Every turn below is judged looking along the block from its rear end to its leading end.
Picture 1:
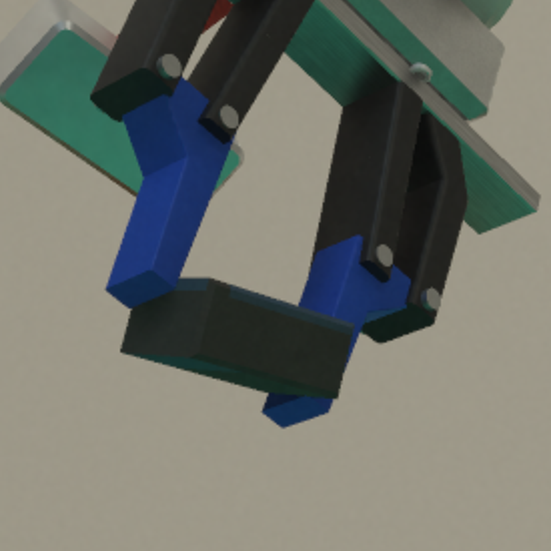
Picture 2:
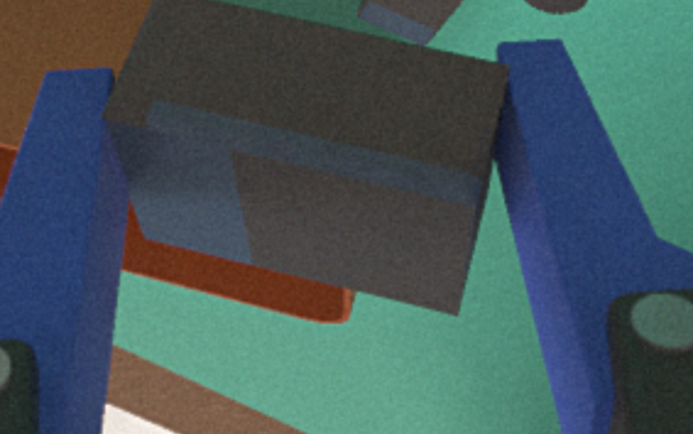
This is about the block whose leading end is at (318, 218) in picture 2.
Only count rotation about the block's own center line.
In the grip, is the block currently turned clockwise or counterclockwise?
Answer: Clockwise
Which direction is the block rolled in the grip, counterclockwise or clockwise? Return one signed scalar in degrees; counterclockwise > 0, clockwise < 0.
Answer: -20
